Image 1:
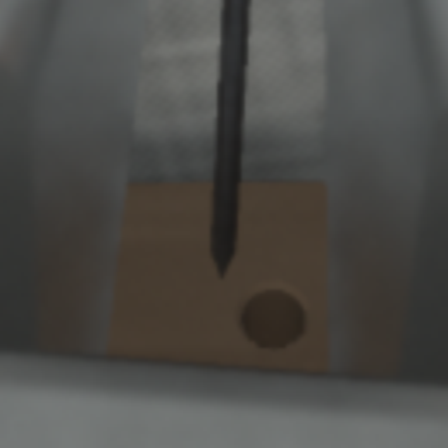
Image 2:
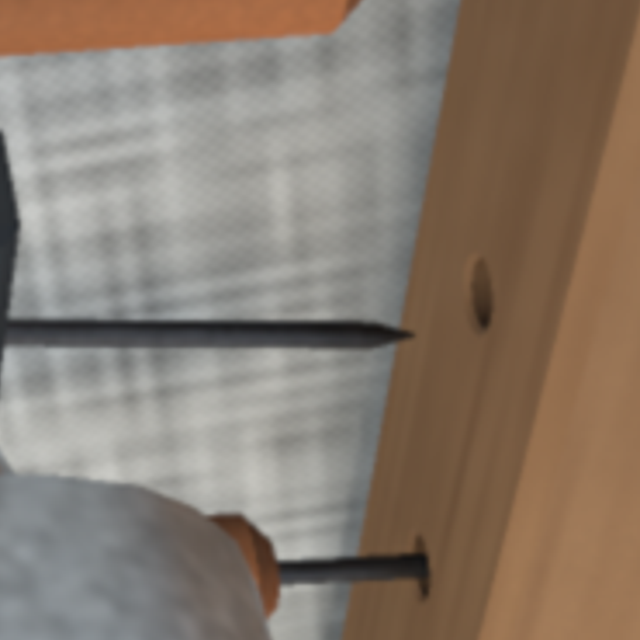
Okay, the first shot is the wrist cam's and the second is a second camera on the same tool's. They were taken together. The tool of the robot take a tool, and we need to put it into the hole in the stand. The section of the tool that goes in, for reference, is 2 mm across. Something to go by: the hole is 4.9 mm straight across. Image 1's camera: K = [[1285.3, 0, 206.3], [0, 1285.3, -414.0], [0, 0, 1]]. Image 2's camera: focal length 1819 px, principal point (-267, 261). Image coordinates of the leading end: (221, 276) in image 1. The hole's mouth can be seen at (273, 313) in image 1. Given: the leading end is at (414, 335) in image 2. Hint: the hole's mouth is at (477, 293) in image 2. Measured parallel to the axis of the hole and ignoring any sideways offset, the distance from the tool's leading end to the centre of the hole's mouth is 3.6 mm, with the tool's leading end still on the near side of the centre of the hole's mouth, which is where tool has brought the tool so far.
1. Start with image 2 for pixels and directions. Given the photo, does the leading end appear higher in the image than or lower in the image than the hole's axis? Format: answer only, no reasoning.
lower
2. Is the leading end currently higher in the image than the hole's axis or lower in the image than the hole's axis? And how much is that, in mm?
lower, 2.6 mm
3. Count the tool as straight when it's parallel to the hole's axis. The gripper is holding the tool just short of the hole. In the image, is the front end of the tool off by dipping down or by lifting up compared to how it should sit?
down
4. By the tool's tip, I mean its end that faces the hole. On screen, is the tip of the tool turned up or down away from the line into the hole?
down
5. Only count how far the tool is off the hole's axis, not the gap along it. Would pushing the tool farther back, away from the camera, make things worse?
Yes
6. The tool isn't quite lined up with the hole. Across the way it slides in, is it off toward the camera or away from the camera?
away
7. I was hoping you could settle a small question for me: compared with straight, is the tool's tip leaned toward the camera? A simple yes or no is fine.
No
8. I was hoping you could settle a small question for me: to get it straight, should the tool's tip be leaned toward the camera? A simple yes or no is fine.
Yes
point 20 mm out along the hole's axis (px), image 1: (262, 114)
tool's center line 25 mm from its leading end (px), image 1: (235, 16)
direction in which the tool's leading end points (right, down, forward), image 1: [-0.03, 0.92, 0.40]
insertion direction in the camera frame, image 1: [0.06, 0.92, 0.39]
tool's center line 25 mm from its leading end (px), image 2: (57, 332)
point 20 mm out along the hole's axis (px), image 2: (182, 311)
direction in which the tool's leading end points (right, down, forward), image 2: [1.00, 0.01, 0.00]
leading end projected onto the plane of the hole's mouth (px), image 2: (466, 332)
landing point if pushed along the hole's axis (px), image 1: (224, 310)
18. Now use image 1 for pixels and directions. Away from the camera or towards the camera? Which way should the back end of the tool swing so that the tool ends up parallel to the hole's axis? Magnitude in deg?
0°
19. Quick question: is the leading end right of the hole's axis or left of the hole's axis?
left
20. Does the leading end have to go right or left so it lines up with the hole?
right
